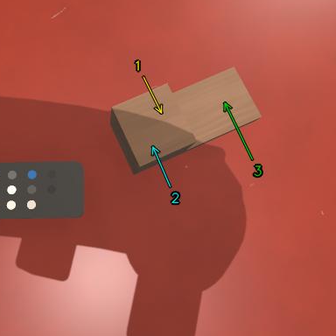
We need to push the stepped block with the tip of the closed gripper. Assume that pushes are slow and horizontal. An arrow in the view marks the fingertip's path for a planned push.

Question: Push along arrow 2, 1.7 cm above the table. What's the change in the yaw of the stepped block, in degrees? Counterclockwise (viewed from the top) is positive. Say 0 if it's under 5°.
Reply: -20
